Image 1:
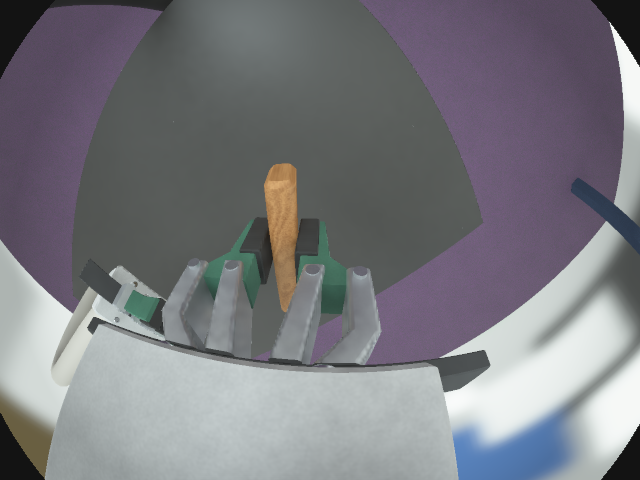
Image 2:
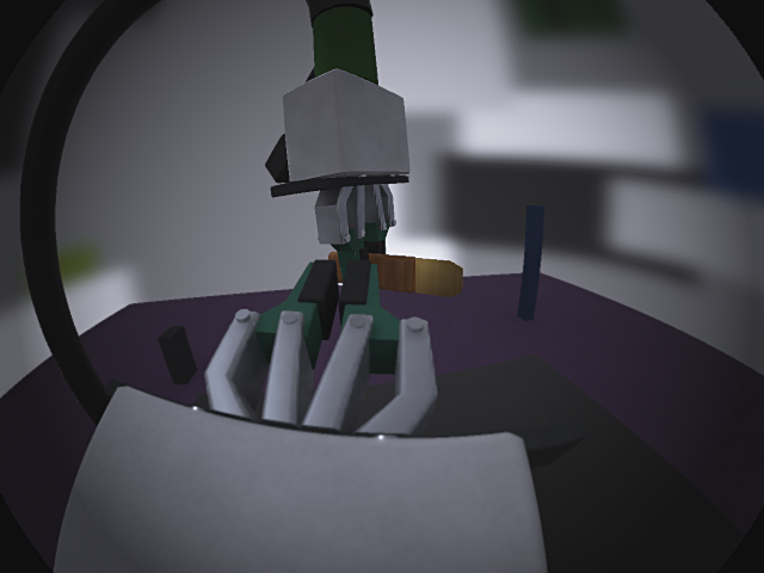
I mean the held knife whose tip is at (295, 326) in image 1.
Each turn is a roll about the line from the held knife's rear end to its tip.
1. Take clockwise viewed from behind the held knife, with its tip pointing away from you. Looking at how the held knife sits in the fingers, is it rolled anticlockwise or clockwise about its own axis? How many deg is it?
6° anticlockwise
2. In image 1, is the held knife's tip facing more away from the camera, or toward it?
Away
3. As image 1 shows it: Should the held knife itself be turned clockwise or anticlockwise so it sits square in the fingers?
Clockwise
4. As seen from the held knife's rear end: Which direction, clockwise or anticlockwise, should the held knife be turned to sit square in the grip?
Clockwise
